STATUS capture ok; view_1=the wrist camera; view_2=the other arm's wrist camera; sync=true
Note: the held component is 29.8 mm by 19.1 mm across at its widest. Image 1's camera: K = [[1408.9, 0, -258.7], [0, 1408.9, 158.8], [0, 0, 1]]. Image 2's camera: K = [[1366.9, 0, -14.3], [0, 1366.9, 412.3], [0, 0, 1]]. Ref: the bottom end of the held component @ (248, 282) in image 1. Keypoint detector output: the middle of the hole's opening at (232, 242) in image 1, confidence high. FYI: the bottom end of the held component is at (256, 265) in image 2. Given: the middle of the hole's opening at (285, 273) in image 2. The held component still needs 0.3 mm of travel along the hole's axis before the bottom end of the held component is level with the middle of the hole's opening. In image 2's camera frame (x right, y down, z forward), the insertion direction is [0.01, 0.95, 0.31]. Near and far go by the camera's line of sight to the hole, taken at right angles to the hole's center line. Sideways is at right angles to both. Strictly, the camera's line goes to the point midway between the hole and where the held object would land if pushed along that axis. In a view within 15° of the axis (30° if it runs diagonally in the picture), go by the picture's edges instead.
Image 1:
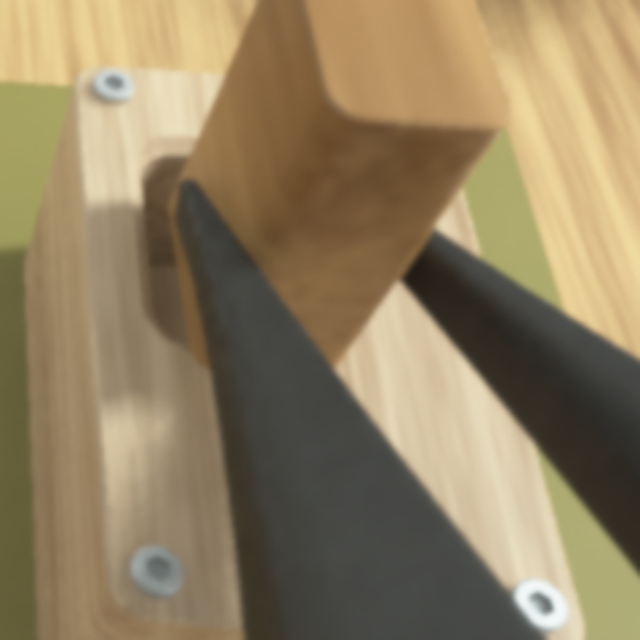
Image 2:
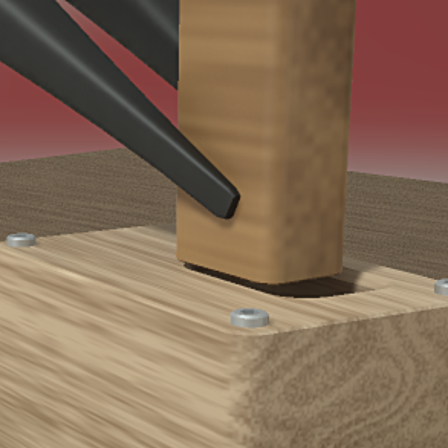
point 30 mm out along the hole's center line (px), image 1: (299, 99)
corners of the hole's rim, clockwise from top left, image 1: (140, 143), (296, 154), (334, 352), (160, 338)
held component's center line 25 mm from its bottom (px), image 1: (311, 168)
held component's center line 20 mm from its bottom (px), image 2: (260, 158)
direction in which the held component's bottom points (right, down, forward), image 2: [0.03, 0.95, 0.32]
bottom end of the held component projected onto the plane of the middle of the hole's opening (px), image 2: (256, 267)
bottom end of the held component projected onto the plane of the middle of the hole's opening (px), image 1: (247, 283)
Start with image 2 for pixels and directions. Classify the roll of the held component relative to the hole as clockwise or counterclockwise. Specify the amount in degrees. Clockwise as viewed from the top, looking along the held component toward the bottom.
1° counterclockwise
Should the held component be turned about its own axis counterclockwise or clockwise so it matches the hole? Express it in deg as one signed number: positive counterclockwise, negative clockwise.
-1
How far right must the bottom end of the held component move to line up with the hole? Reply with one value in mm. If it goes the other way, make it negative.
5.3
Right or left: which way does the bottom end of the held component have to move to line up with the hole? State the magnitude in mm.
5.3 mm right
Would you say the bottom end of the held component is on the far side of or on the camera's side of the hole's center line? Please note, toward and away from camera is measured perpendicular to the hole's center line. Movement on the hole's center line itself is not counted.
far side
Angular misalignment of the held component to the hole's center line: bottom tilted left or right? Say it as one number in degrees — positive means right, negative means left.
1
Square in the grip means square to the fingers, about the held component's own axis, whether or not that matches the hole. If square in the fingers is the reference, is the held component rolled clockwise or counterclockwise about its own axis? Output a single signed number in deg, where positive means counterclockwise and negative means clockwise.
-4
